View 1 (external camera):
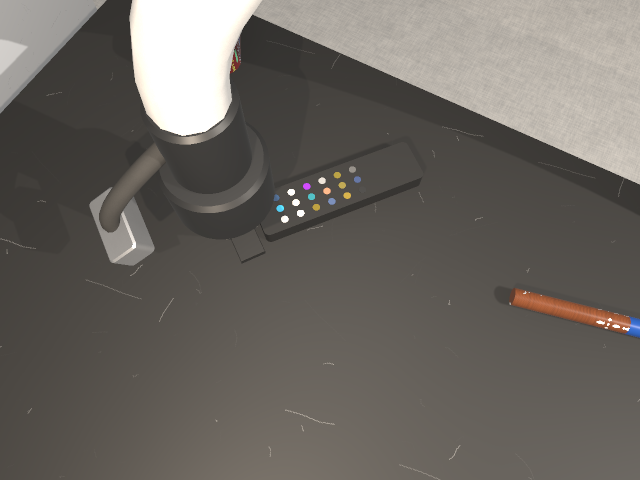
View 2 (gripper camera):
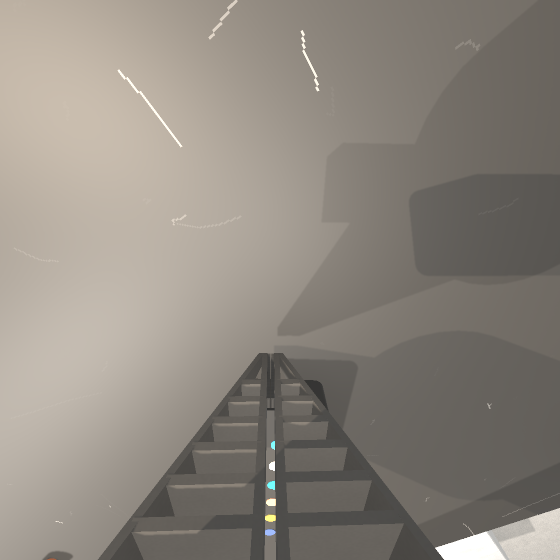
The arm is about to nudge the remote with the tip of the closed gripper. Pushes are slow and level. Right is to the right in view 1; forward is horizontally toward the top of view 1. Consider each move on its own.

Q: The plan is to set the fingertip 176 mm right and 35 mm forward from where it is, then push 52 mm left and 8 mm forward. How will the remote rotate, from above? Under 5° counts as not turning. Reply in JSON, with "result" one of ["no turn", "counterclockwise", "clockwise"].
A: {"result": "counterclockwise"}

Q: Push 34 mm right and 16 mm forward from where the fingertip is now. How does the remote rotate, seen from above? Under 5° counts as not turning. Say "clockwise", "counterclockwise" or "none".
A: none
